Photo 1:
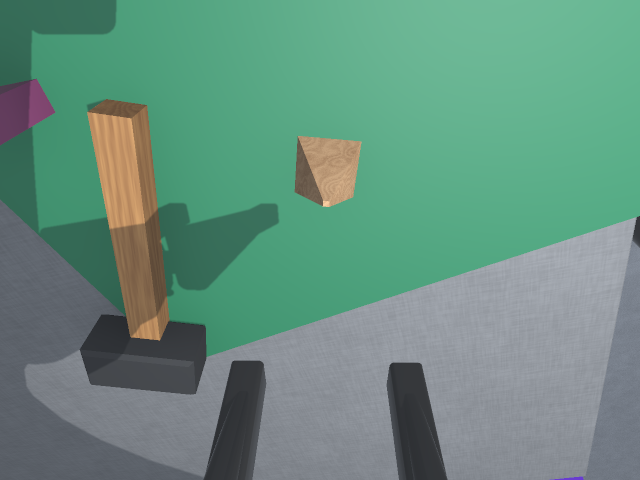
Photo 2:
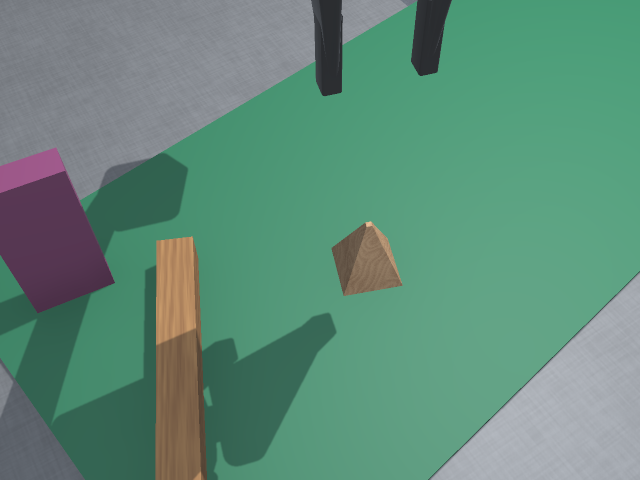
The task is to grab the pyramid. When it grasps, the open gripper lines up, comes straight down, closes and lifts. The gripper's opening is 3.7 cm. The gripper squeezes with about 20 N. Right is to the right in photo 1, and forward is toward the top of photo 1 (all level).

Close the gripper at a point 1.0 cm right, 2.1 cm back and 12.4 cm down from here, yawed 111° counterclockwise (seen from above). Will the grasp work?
No.
